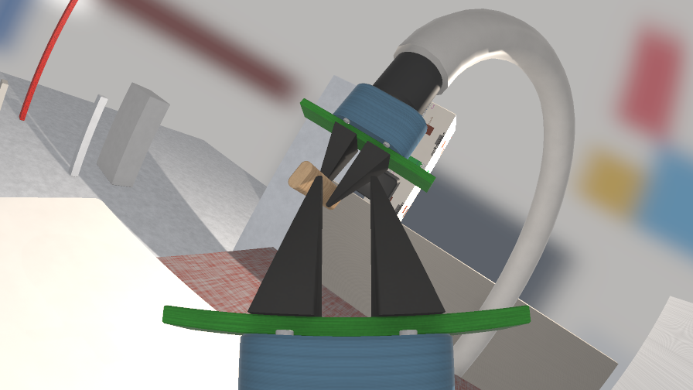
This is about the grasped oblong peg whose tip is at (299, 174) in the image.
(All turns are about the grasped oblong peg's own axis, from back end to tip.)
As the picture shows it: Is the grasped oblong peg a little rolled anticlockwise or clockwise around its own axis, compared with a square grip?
Clockwise

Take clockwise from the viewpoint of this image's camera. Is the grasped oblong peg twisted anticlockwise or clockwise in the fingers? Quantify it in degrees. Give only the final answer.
5° clockwise

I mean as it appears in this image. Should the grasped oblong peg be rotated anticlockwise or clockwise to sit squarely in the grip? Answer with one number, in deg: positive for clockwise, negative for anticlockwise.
-5
